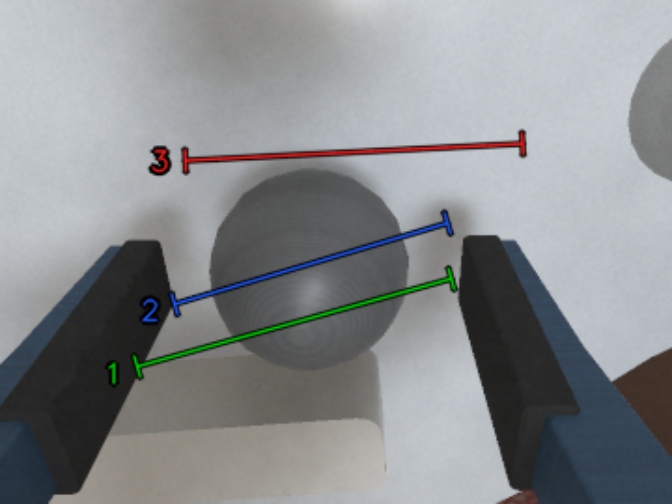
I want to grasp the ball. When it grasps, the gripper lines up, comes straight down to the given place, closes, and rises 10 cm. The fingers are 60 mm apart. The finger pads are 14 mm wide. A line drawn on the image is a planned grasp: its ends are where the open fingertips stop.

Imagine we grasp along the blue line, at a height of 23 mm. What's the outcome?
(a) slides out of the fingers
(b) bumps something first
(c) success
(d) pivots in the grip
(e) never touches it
c
